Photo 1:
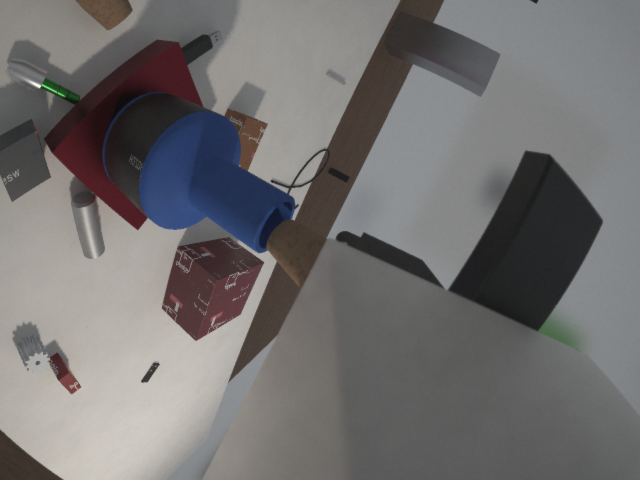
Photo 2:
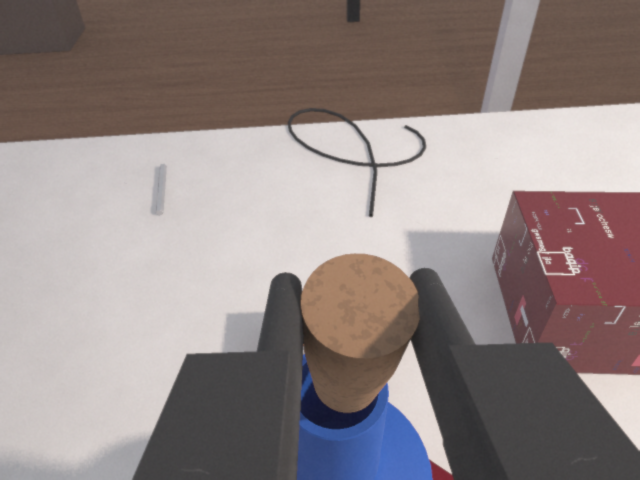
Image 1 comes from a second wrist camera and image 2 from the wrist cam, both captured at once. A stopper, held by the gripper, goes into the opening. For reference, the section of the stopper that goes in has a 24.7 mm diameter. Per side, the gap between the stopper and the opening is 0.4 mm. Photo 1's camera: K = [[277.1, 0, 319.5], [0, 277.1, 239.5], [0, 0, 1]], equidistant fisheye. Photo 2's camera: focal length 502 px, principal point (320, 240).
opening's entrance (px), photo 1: (276, 225)
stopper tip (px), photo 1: (281, 236)
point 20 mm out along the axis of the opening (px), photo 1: (310, 247)
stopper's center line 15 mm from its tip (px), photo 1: (304, 254)
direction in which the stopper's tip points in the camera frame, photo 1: [-0.74, -0.57, 0.36]
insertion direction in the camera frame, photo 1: [-0.83, -0.51, 0.22]
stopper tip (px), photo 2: (346, 379)
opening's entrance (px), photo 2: (335, 388)
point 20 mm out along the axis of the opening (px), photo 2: (335, 349)
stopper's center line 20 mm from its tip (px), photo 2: (351, 350)
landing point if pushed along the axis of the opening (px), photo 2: (345, 388)
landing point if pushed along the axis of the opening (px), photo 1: (273, 230)

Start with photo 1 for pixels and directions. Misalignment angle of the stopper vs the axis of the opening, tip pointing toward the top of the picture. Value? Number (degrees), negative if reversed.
+6

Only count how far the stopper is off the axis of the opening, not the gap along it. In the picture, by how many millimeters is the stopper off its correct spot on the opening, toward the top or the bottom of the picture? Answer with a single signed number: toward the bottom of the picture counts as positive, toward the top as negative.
+2.8 mm

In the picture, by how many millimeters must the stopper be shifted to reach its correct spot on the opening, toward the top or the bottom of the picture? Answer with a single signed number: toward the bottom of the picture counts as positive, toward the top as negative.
-2.8 mm

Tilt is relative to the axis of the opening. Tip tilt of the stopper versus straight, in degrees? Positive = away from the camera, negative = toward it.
+8°

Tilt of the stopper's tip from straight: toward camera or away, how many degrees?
Away, 8°

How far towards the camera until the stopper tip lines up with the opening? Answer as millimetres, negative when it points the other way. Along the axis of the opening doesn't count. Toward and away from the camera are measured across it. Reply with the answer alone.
+1.0
